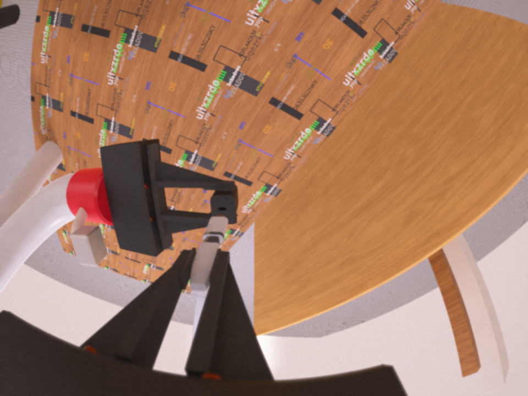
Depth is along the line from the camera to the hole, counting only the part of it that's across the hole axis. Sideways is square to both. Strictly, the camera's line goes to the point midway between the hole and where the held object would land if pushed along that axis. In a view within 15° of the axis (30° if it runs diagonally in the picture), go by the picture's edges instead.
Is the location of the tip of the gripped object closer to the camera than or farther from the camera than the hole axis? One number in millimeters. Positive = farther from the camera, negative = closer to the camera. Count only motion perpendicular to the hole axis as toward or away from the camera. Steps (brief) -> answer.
Tip at [220, 215], hole at [222, 208]
Gap along the axis ≈ 9.2 mm
Pushed straight in, it lands at [222, 211]
Its miss has a component of 2.1 px farther from the camera
Scale that way ≈ 1.14 px/mm
Offset = 2.1 / 1.14 = 1.8 mm
Final answer: +1.8
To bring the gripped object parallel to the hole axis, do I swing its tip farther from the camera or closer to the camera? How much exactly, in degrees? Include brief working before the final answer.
Tip at [220, 215]
50 mm back along its center line: [208, 252]
If it were straight, that would be at [209, 247]
The difference has a component of 4.9 px farther from the camera
At about 1.42 px/mm, that's 4.9 / 1.42 = 3.5 mm
Its tail end leans asin(3.5 / 50) = 4° that way, so its tip points closer to the camera
Final answer: Farther, 4°
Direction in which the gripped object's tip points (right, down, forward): [0.00, -0.37, 0.93]
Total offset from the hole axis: 2.0 mm
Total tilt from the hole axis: 4°
